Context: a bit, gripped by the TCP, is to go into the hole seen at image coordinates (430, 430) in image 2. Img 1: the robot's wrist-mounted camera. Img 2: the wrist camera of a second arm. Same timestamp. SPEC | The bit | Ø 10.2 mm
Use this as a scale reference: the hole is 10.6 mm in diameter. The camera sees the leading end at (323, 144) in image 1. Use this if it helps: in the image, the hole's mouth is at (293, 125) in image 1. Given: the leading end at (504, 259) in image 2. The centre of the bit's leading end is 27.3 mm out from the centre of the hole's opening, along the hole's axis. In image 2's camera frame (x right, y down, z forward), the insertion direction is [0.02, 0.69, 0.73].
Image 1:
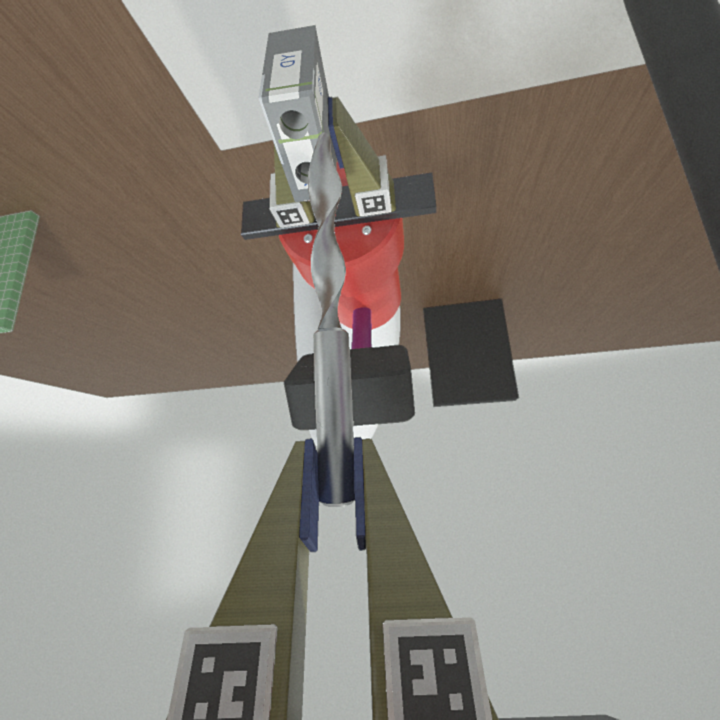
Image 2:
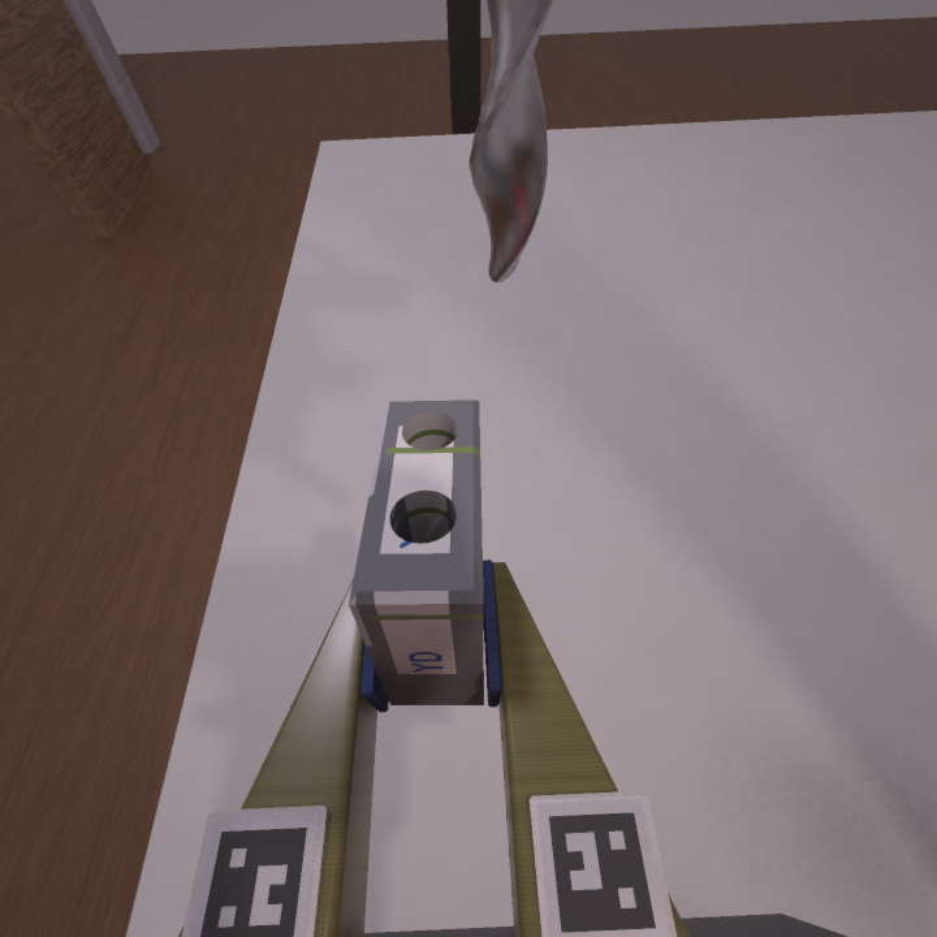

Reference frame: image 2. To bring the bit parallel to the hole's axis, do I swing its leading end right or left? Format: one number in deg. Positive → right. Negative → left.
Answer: -1

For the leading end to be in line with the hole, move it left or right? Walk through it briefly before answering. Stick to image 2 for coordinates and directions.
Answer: Leading end at (504, 259), hole at (430, 430)
Gap along the axis ≈ 27.3 mm
Pushed straight in, it lands at (500, 396)
Its miss has a component of 71.2 px right
Scale that way ≈ 5.21 px/mm
Offset = 71.2 / 5.21 = 13.7 mm
=> Left

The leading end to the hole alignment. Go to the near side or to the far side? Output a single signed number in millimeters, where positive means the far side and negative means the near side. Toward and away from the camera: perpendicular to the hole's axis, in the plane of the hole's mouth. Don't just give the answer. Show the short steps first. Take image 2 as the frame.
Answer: Image 2: leading end at (504, 259), hole at (430, 430)
Image 1: leading end at (323, 144), hole at (293, 125)
Let g be the gap along the axis, d the offset away from image 2's camera, and s the offset to the right in image 2
s ≈ 13.7 mm
In image 2 it looks 25.5 mm out along the axis: 0.74 g + 0.66 d - 0.07 s = 25.5
In image 1 it looks 3.3 mm out along the axis: 0.54 g - 0.78 d - 0.32 s = 3.3
Solving: g = 27.5 mm, d = 9.2 mm
=> -9.2

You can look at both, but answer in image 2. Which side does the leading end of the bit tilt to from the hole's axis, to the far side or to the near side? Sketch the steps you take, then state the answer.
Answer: If it were straight, the bit would be seen about 67° from end-on
It's seen about 48° from end-on
Its rear end leans 67 - 48 = 19° to the near side, so its leading end points to the far side
=> Far side
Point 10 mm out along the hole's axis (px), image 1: (292, 143)
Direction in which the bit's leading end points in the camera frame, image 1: [-0.05, -0.99, 0.13]
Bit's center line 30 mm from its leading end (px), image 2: (513, 20)
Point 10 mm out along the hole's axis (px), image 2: (425, 386)
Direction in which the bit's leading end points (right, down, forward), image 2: [0.04, 0.42, 0.91]
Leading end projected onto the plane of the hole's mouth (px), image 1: (324, 91)

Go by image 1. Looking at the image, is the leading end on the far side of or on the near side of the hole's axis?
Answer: Near side

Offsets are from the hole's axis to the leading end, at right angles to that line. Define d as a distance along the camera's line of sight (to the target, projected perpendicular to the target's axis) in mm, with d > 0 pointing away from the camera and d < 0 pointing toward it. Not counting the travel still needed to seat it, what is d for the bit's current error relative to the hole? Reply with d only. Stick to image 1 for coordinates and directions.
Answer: -13.2
